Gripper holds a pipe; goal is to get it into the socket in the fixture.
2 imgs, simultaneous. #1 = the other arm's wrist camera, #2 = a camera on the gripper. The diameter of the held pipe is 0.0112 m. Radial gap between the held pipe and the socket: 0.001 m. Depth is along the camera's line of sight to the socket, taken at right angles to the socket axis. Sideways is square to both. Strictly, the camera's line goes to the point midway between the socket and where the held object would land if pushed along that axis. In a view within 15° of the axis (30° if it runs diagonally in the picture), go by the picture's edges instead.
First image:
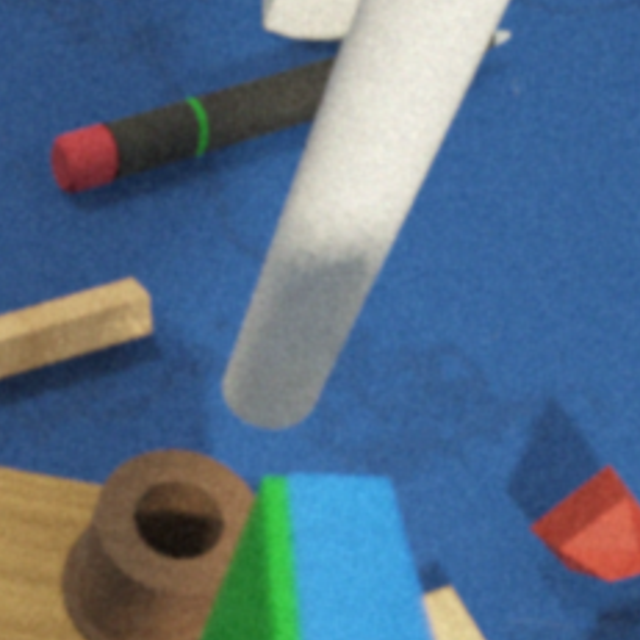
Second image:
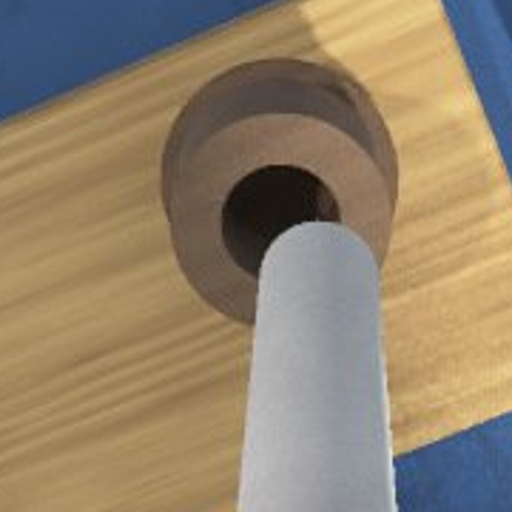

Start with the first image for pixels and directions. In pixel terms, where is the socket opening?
[178, 520]
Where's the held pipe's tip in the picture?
[269, 390]
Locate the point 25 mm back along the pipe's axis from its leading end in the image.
[330, 242]
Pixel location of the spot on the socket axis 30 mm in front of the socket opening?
[234, 391]
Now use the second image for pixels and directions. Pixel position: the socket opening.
[281, 224]
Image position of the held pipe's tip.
[319, 278]
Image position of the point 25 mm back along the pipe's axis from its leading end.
[318, 373]
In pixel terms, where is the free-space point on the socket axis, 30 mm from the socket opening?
[283, 305]
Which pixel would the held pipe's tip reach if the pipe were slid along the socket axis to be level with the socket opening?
[312, 200]
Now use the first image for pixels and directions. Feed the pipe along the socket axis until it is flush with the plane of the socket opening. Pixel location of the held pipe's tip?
[208, 519]
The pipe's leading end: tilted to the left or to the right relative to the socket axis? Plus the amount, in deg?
2.0 degrees right
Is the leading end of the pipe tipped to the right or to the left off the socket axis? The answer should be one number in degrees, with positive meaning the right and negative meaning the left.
2.0
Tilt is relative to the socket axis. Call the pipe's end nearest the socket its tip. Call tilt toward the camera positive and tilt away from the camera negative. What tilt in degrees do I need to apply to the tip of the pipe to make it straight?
+1.8°
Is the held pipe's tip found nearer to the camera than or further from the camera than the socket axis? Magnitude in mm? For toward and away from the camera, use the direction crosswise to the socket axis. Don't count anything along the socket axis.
2 mm further
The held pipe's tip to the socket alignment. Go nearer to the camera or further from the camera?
Nearer
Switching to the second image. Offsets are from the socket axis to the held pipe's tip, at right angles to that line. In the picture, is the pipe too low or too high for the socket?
It's too high in the picture.
